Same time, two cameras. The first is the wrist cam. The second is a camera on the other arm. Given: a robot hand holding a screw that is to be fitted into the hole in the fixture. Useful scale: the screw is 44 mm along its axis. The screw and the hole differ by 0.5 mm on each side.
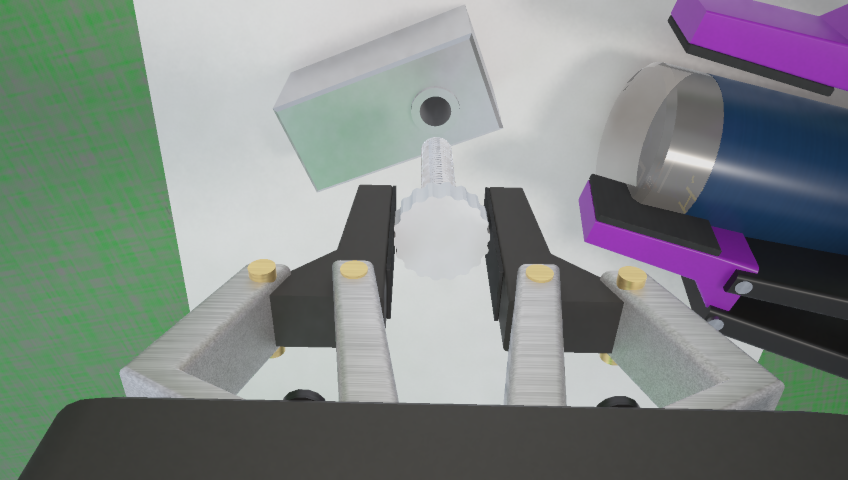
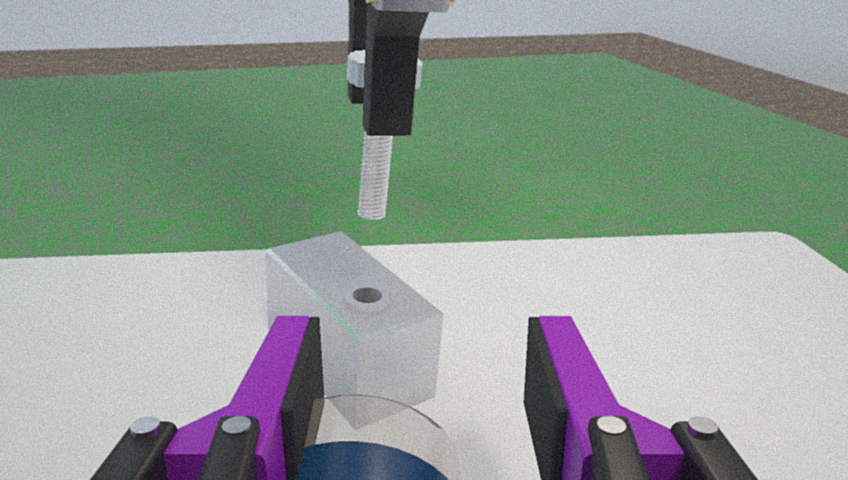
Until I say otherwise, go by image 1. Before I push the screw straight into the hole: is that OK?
No. Tilt the screw's back end 2° away from the camera, pivoting on its tip. Then guide it straight in.
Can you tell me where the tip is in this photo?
[436, 150]
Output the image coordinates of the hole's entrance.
[435, 111]
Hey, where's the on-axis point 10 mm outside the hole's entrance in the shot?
[436, 125]
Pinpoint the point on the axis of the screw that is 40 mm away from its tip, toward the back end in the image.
[440, 228]
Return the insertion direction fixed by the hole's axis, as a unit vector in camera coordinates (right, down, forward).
[0.02, -0.55, 0.84]
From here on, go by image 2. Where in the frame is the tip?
[371, 214]
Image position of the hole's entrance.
[367, 295]
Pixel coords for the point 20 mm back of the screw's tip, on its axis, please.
[377, 148]
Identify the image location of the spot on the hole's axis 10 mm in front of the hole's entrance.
[368, 266]
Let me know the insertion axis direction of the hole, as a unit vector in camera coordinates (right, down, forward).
[-0.07, 0.89, 0.46]
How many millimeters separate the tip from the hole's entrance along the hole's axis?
26.9 mm
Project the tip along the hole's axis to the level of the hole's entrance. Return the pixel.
[368, 294]
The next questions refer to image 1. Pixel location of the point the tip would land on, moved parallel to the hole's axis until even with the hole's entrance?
[434, 110]
